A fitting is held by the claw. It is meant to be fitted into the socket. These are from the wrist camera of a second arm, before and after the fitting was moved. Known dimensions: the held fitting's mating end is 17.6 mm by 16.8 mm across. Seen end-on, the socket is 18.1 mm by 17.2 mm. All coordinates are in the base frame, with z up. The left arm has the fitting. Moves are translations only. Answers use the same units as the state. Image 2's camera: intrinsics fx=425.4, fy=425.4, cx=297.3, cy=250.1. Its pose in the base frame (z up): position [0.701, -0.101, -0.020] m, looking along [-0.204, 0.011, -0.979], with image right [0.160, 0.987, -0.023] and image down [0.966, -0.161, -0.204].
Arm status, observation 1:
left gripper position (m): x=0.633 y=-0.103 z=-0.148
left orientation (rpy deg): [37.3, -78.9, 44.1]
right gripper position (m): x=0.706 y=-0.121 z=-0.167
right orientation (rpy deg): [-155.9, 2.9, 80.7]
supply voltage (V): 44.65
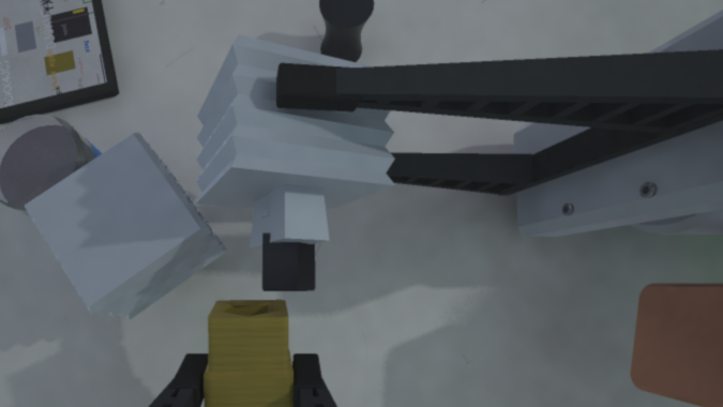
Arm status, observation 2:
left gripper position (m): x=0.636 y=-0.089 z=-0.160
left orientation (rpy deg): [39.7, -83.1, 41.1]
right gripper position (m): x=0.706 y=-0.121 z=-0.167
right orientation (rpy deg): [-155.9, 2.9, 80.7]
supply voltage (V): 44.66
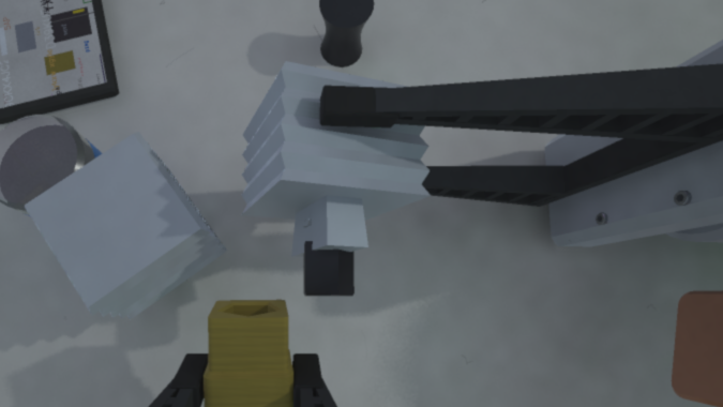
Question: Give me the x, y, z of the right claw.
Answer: x=0.706 y=-0.121 z=-0.167

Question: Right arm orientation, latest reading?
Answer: [-155.9, 2.9, 80.7]
